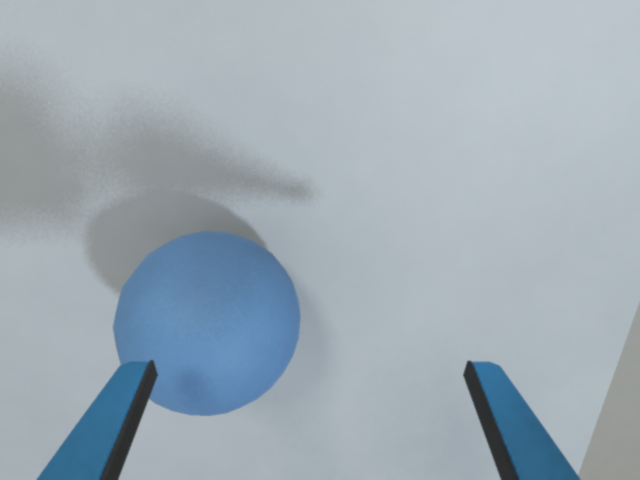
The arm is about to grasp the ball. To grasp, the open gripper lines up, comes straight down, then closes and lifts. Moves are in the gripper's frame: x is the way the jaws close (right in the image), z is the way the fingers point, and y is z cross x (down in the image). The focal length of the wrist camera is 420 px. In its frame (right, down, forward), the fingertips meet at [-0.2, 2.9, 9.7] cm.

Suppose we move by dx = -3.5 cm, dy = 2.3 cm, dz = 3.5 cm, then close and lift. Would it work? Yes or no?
Yes

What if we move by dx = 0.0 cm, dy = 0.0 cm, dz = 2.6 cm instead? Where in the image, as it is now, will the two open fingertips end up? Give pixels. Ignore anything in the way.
[185, 292] and [437, 293]

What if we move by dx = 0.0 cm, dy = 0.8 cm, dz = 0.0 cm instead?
[162, 390] and [457, 389]

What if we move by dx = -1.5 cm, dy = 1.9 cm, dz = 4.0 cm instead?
[161, 309] and [374, 310]
